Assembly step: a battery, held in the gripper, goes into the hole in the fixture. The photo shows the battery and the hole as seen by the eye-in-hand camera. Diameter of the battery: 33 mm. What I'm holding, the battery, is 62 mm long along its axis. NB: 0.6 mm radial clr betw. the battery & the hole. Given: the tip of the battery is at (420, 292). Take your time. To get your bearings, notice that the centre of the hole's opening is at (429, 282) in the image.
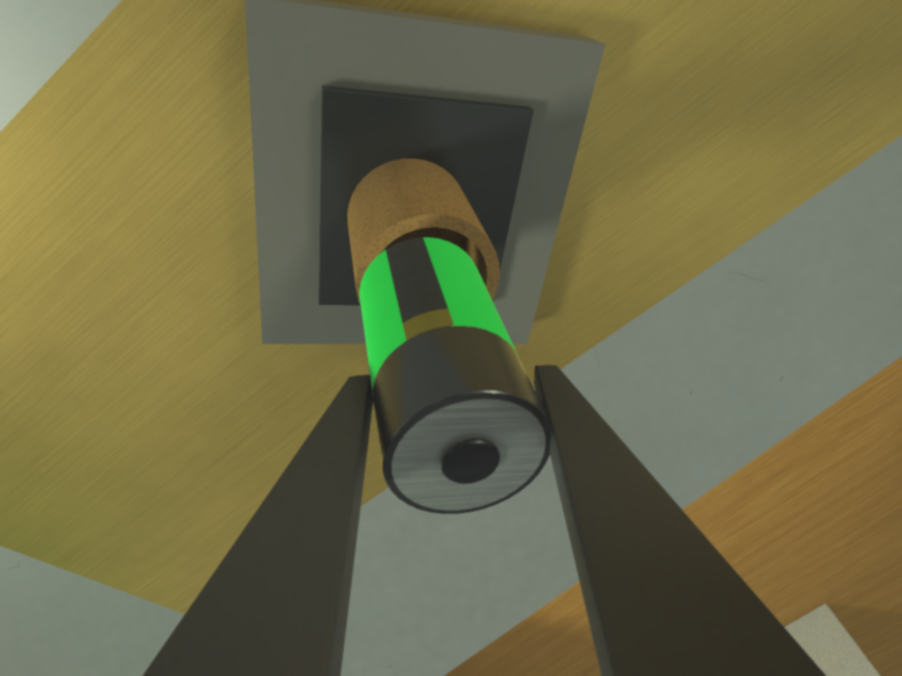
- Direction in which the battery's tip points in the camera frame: [-0.19, -0.58, 0.79]
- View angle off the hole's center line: 31 degrees
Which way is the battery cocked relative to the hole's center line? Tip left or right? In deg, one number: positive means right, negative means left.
0
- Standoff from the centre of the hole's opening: 9.3 mm
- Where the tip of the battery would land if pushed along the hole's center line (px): (415, 275)
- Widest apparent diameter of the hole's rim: 119 px
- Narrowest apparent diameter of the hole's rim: 102 px
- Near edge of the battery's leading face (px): (403, 240)
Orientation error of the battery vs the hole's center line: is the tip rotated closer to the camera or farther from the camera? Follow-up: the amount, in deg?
0 degrees
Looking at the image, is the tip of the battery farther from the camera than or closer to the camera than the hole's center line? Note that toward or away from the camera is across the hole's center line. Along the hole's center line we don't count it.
Closer
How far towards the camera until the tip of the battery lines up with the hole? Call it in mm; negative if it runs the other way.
-3.5
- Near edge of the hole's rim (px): (413, 230)
